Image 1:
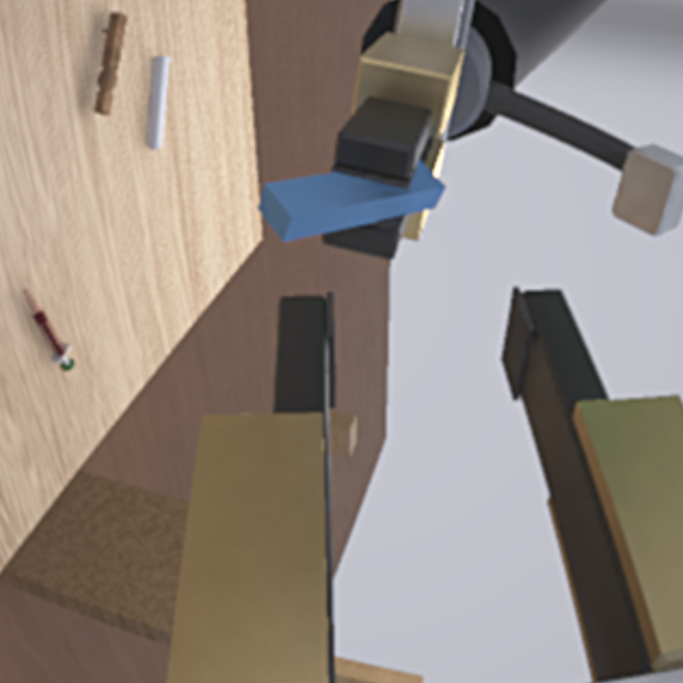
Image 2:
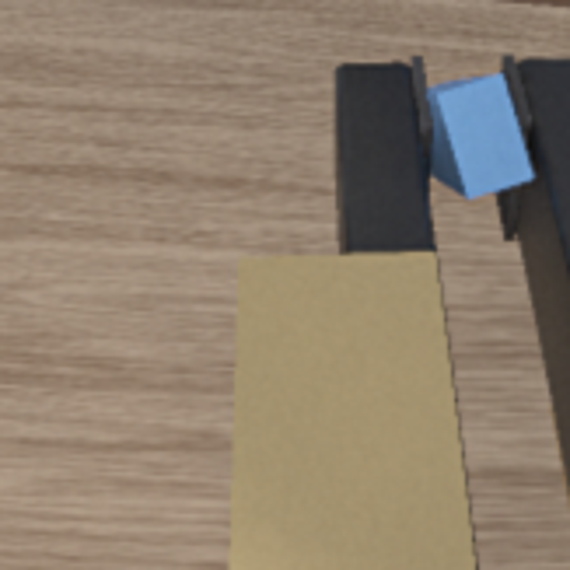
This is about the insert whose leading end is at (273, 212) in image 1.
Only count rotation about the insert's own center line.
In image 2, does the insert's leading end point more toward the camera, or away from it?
Away
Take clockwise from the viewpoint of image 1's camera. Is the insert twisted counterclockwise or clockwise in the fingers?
Clockwise
